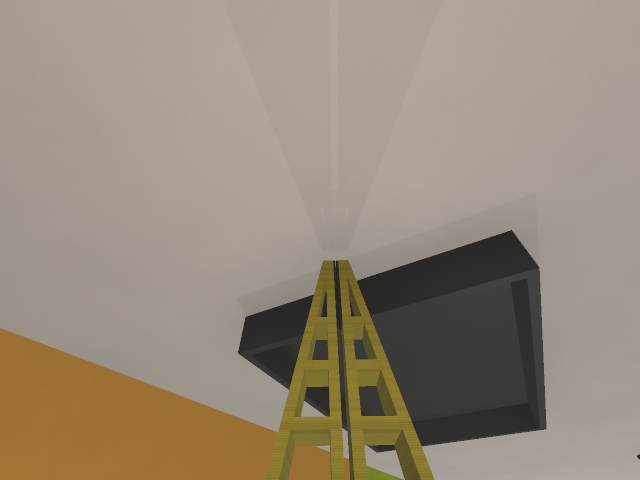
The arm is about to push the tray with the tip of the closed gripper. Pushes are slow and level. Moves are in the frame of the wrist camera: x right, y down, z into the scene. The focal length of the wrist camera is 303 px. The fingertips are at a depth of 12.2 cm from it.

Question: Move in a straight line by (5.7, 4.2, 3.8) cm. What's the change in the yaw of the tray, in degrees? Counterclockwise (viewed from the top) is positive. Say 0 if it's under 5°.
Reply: -15

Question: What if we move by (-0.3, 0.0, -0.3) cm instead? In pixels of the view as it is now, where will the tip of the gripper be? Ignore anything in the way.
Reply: (328, 266)

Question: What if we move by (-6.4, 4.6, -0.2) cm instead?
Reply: (175, 381)

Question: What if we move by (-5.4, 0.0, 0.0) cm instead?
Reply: (201, 265)

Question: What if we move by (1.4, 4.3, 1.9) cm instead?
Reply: (363, 355)
